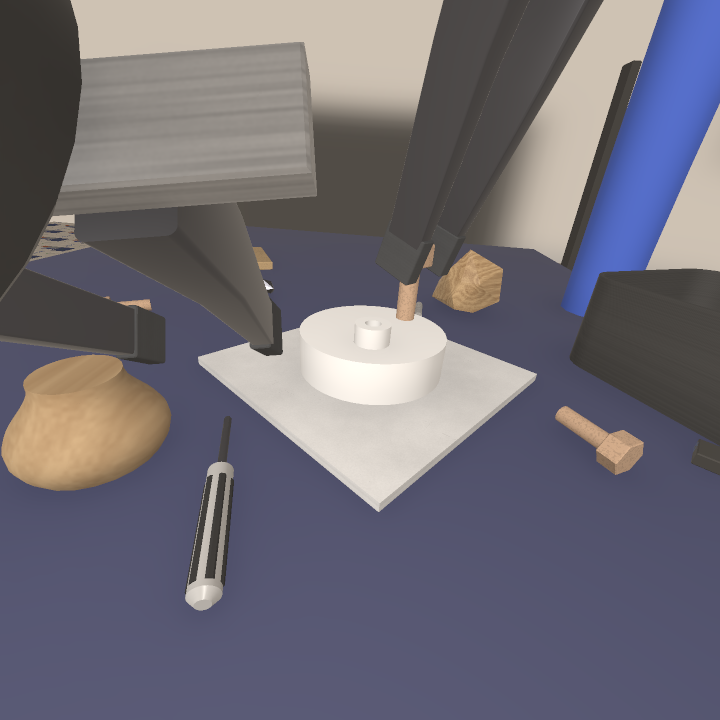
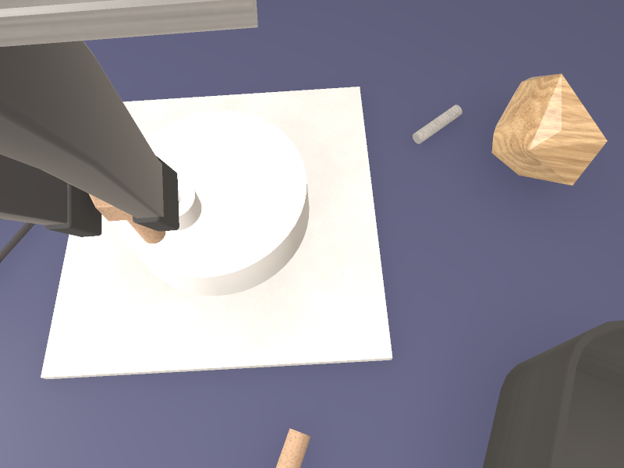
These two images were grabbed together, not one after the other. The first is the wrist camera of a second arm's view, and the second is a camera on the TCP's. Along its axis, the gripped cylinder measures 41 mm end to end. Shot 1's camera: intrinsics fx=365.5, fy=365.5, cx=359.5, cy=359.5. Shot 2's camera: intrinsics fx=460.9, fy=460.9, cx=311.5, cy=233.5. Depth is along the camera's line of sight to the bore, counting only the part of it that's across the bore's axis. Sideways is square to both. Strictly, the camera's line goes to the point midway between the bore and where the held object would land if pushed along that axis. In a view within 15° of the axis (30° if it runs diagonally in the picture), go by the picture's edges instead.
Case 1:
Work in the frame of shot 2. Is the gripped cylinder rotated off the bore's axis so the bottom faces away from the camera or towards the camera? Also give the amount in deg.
0.0 degrees
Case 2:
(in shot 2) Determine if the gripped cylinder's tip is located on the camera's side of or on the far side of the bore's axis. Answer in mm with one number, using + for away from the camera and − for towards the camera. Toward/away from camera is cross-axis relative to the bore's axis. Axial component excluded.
-19
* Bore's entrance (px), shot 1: (373, 323)
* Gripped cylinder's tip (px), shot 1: (404, 317)
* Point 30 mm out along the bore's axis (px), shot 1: (377, 275)
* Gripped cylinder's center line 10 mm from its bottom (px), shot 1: (406, 300)
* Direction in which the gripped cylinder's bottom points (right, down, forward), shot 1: [-0.06, 0.89, 0.46]
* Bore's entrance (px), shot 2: (171, 197)
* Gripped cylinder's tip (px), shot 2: (154, 233)
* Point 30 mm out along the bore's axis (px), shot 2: (148, 161)
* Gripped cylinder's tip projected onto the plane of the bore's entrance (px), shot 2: (163, 244)
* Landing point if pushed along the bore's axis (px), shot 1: (402, 336)
